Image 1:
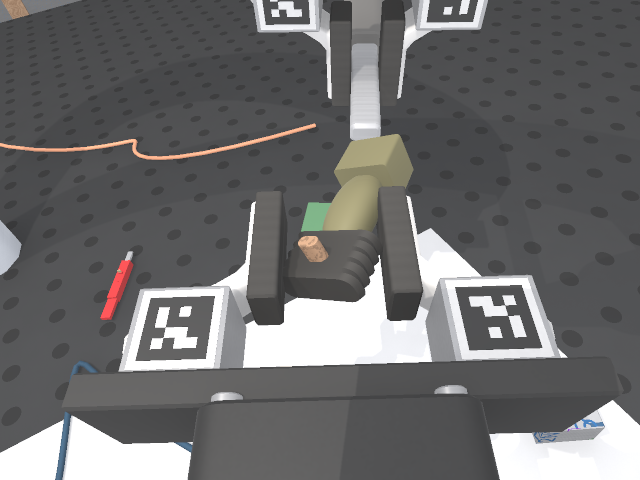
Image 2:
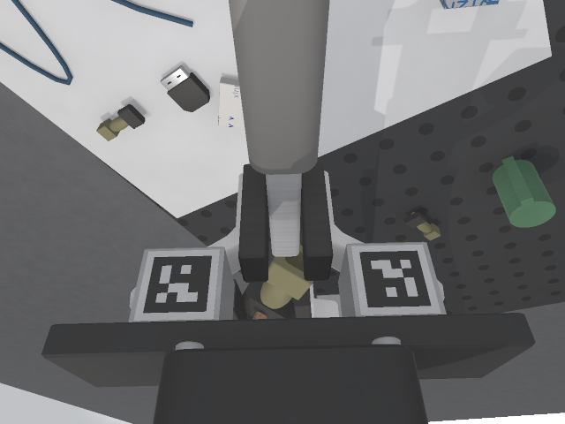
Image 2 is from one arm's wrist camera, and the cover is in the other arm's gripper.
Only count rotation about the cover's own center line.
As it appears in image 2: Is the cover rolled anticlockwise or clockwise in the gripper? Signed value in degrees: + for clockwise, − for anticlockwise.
25.0
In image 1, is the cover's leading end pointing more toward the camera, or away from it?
Away
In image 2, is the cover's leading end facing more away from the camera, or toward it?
Toward
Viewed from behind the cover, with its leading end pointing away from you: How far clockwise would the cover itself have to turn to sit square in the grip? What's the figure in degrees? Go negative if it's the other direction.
25.0
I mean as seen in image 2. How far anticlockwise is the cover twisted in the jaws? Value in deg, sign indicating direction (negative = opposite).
-25.0
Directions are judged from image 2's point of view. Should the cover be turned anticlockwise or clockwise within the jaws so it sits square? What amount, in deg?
25.0 degrees anticlockwise
